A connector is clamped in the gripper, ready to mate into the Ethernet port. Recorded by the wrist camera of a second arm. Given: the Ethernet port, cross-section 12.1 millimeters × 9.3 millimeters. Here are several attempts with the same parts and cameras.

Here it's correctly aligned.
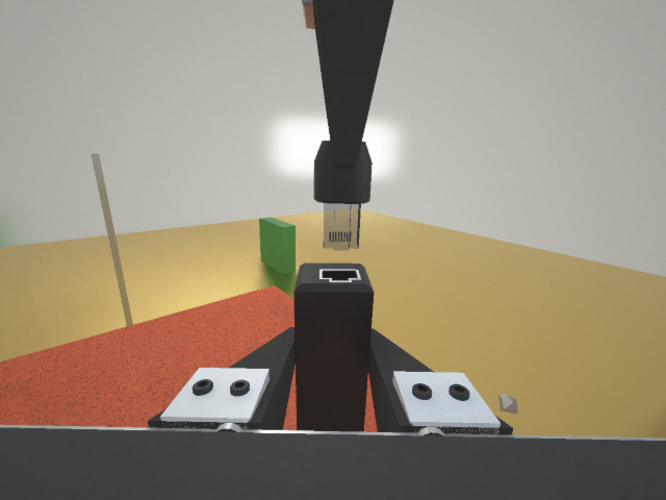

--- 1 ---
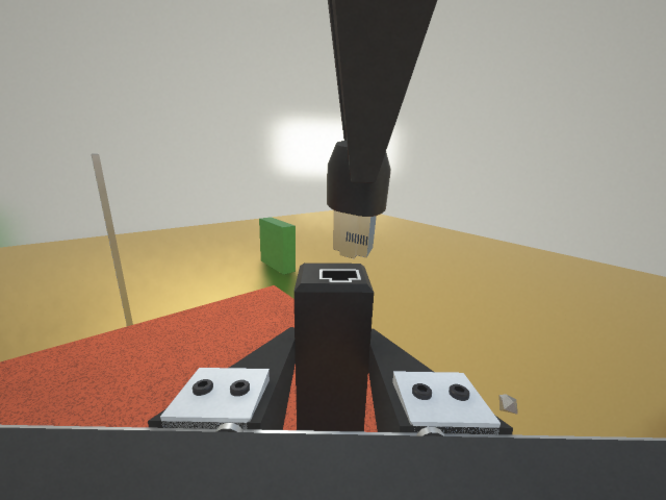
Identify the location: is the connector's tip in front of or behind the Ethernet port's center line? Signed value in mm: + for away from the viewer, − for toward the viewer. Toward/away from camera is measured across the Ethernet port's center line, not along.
-2
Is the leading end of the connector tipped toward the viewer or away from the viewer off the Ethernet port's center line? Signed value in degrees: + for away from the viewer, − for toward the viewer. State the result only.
14.2
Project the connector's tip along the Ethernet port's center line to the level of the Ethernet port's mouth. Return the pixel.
(351, 277)
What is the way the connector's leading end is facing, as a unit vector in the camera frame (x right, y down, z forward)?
[-0.02, 0.85, 0.53]

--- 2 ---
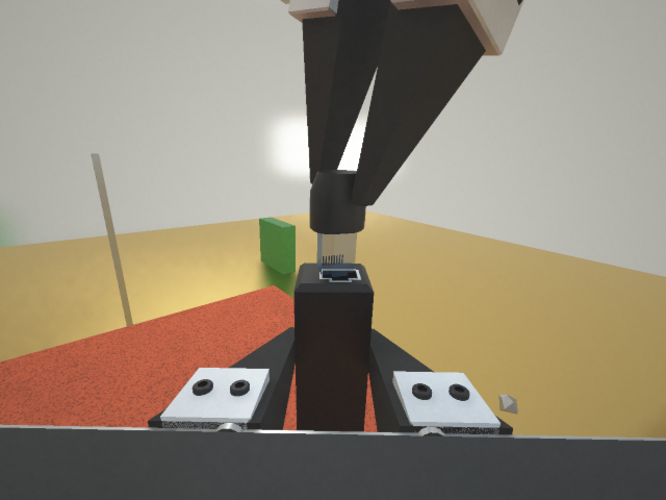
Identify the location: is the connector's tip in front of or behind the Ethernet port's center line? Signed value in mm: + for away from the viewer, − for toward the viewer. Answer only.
0
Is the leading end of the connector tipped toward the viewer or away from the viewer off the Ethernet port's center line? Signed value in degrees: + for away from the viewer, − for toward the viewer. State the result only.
4.1
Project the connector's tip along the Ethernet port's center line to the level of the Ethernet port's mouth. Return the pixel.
(335, 274)
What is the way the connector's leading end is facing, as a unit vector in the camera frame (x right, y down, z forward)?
[-0.04, 0.93, 0.38]

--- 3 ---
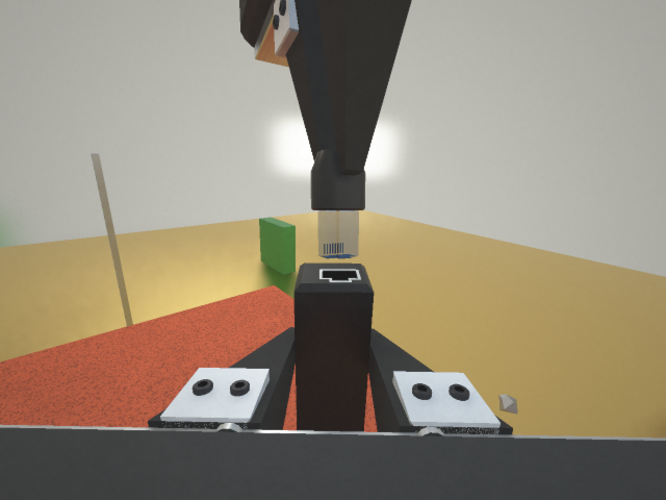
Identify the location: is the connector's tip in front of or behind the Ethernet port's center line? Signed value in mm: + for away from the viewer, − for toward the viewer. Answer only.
-3
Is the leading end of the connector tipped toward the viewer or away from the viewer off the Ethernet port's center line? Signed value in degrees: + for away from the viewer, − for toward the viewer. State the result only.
-10.5
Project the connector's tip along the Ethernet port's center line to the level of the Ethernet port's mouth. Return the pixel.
(337, 277)
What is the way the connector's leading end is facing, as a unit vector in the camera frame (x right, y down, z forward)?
[0.00, 0.99, 0.13]

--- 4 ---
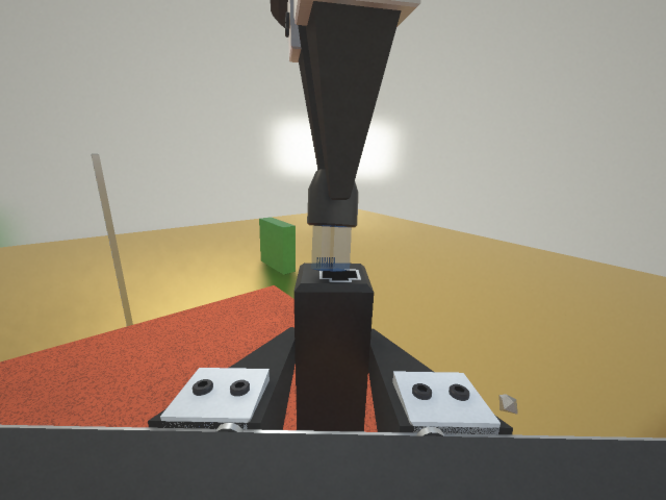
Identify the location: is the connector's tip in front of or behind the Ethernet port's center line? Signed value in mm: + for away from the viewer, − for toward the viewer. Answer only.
0
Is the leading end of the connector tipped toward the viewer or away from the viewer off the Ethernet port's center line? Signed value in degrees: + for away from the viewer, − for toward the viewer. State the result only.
-15.6
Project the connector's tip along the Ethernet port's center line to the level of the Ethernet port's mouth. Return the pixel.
(330, 274)
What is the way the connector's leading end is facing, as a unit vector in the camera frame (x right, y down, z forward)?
[-0.04, 1.00, 0.04]

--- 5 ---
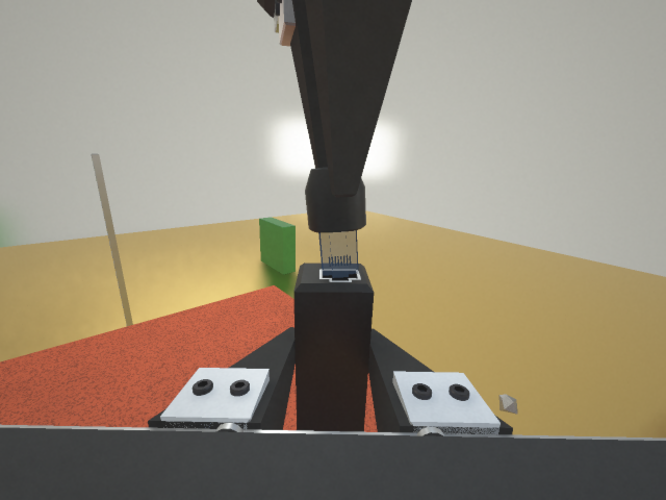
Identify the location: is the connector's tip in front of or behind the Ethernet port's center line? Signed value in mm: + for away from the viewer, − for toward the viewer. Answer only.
-4
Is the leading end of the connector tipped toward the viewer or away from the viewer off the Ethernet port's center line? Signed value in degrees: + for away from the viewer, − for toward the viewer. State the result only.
1.9
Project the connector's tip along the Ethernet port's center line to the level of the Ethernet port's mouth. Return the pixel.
(340, 279)
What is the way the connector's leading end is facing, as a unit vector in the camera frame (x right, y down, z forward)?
[0.07, 0.94, 0.34]

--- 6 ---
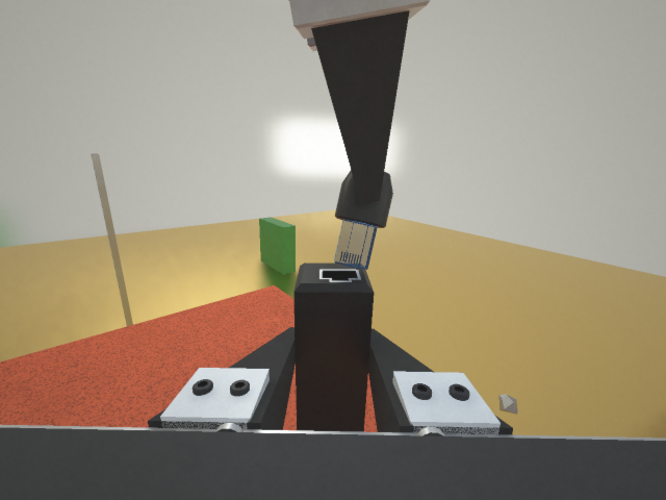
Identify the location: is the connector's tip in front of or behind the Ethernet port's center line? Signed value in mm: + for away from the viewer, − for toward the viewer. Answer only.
1
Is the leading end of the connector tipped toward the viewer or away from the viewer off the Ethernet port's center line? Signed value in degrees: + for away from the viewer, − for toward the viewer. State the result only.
-15.6
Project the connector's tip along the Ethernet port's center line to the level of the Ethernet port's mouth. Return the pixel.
(349, 273)
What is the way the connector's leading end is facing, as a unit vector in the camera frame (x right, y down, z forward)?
[-0.21, 0.98, 0.05]

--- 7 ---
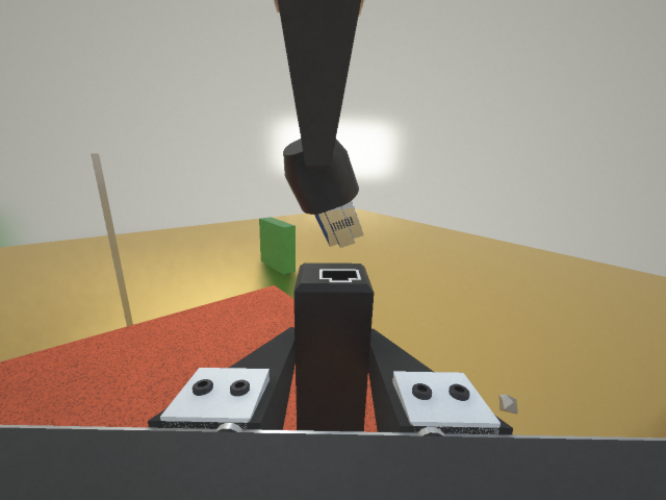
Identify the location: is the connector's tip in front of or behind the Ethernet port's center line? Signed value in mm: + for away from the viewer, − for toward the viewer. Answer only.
-1
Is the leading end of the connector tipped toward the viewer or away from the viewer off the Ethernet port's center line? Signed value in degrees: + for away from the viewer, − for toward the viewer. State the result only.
26.6
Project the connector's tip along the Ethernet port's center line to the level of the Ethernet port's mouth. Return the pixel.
(343, 275)
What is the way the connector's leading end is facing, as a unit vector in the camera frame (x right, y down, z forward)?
[0.33, 0.69, 0.65]
